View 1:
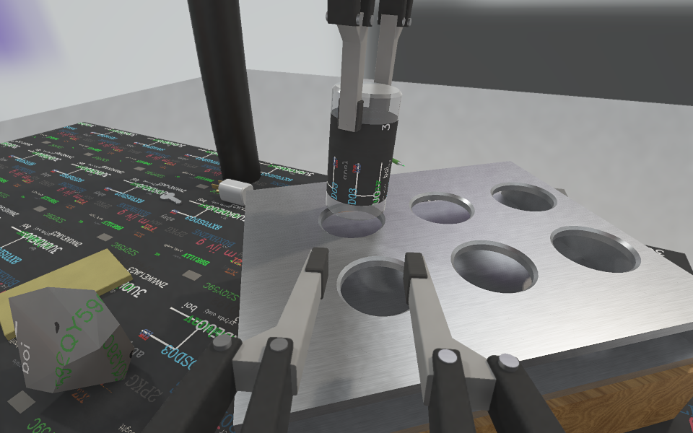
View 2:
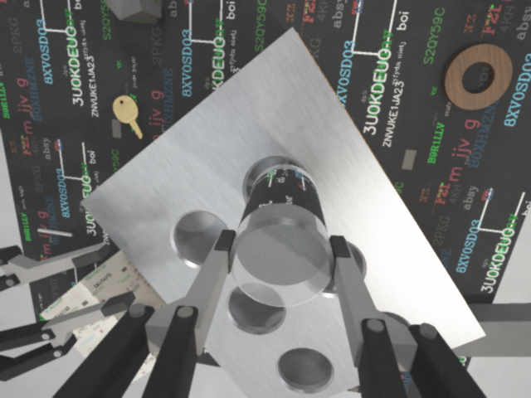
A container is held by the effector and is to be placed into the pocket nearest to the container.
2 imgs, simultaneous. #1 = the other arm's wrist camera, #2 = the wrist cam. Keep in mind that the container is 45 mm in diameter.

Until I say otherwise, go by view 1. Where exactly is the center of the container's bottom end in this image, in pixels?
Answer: (355, 206)

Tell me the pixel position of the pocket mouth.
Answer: (351, 218)

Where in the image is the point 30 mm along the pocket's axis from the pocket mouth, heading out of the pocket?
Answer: (351, 183)

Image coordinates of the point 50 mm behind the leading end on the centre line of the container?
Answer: (361, 143)

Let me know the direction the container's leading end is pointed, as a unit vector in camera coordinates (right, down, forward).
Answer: [-0.08, 0.86, 0.50]

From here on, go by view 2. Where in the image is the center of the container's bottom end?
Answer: (284, 195)

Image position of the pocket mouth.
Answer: (277, 191)

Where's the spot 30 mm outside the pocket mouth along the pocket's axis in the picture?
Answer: (272, 203)

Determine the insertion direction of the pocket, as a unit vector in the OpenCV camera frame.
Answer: [0.13, -0.30, 0.94]

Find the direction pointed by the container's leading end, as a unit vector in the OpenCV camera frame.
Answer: [0.07, -0.38, 0.92]

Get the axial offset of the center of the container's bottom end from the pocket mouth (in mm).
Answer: 8 mm

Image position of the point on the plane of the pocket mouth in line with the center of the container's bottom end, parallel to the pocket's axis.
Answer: (285, 192)

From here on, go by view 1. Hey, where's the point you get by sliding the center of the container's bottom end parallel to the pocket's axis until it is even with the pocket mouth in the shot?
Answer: (355, 215)

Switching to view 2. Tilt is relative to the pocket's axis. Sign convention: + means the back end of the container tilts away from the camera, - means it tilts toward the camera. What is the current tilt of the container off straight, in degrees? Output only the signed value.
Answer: +3

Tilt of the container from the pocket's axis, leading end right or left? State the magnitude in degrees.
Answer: left, 5 degrees

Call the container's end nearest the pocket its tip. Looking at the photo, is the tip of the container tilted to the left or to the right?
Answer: To the left.

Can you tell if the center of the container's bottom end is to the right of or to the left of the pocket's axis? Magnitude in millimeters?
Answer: right, 6 mm

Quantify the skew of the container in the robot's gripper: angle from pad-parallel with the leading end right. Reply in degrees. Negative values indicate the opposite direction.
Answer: 0
